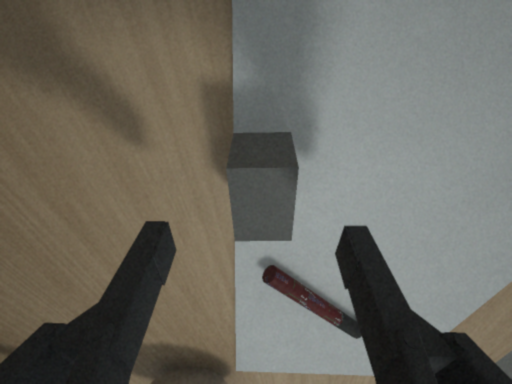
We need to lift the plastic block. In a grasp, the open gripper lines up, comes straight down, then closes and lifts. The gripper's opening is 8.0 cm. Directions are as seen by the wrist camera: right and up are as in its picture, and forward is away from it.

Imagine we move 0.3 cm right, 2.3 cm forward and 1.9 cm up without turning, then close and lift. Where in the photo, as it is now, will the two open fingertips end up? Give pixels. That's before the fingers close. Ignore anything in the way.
(192, 196) and (330, 199)

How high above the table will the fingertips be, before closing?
1.5 cm

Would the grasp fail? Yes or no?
No

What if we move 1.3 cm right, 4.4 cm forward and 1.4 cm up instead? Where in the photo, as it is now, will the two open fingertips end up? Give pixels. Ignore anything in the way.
(214, 203) and (335, 206)

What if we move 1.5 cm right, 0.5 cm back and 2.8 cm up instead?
(202, 178) and (376, 181)

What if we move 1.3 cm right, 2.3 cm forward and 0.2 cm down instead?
(208, 233) and (348, 236)

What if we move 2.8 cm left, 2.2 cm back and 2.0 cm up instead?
(82, 195) and (286, 199)

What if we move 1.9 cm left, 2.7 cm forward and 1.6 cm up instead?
(155, 200) and (291, 203)

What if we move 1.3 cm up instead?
(172, 210) and (339, 213)
